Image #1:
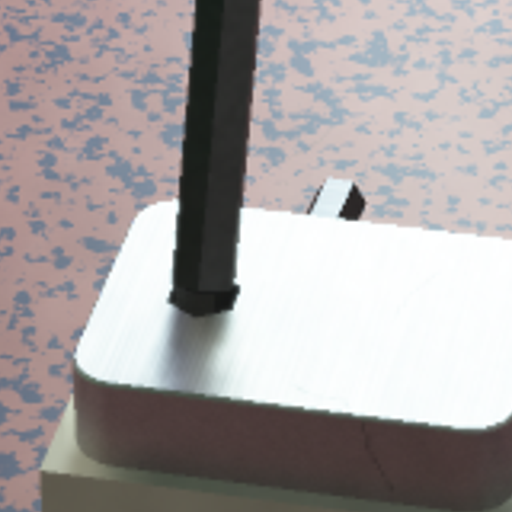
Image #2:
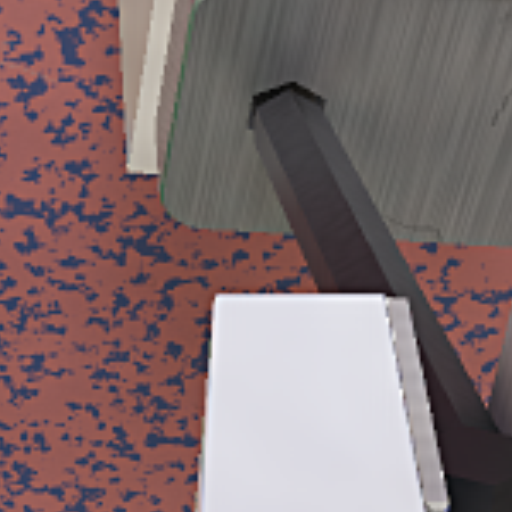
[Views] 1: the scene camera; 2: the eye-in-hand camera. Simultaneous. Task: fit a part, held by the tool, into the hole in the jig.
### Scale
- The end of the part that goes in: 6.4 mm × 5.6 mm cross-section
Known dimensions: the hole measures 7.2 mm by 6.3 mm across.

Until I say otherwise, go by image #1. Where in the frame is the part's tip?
(203, 285)

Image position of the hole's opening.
(204, 294)

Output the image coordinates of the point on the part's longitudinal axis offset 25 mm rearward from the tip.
(226, 21)

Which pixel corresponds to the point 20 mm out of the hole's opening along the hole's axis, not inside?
(199, 114)

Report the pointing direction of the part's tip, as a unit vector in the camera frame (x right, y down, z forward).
[-0.10, 0.97, 0.22]

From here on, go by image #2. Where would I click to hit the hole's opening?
(286, 113)

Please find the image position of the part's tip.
(286, 123)

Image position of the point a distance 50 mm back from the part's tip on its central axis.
(431, 418)

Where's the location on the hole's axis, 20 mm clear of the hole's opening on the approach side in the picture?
(311, 282)

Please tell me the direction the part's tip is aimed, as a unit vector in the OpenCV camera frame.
[-0.05, -0.36, 0.93]

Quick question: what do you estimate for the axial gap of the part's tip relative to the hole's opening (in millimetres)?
1 mm

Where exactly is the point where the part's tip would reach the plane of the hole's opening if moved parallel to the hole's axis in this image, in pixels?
(285, 114)

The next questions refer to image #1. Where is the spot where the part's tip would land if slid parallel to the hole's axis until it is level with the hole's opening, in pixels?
(203, 295)

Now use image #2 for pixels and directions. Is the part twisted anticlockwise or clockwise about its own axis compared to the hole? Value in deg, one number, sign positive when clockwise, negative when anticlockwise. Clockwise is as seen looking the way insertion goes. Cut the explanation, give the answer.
-5

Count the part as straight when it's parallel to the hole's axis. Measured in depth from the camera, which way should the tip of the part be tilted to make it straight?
Toward the camera

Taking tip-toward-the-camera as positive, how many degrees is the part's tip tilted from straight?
-19 degrees

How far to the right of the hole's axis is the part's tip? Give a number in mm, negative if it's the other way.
0

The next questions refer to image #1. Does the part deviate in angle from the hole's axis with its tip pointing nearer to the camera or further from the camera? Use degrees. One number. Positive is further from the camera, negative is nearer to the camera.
-19

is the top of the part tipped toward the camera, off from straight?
no
